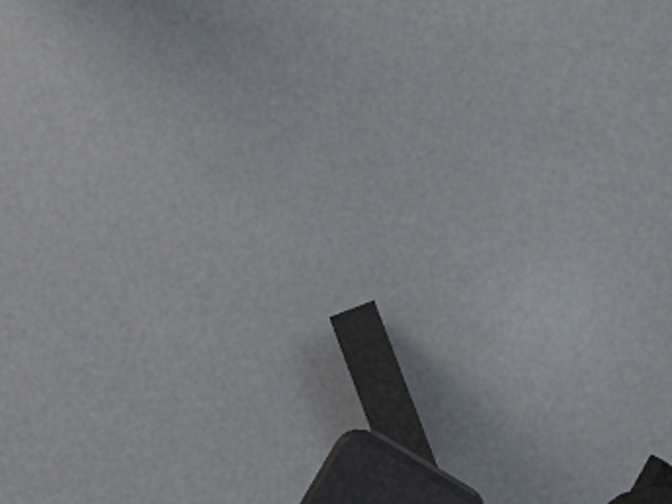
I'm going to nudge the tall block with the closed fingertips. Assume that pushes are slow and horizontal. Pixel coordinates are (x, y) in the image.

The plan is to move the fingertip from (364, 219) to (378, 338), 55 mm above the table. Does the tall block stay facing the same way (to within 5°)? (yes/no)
yes
